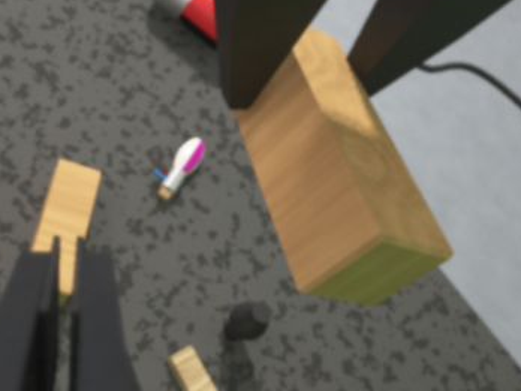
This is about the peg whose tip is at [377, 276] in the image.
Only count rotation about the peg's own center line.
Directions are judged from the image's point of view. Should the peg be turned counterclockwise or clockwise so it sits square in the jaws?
Counterclockwise
